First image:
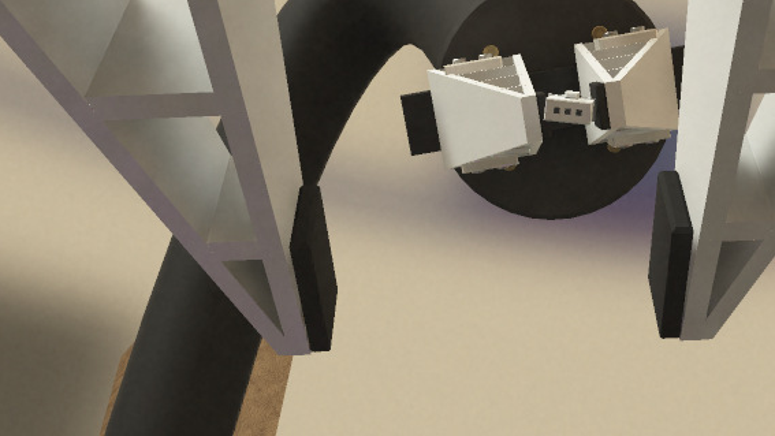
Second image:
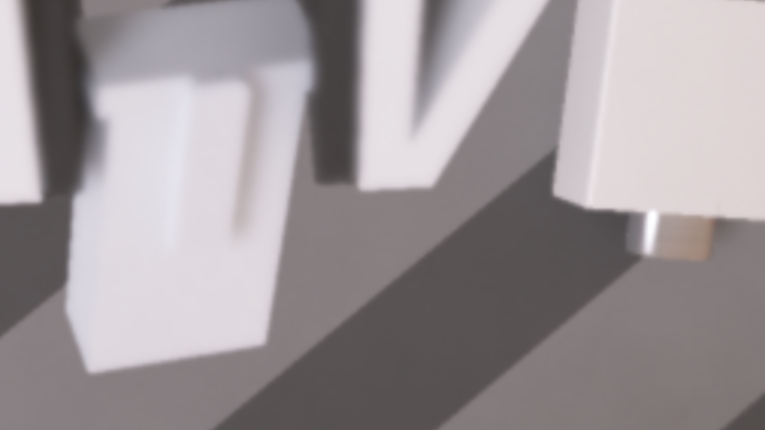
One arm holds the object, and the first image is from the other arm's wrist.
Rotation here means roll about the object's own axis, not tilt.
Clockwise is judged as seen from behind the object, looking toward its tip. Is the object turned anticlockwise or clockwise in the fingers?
Anticlockwise
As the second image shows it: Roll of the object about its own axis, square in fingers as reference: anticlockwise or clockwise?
Anticlockwise
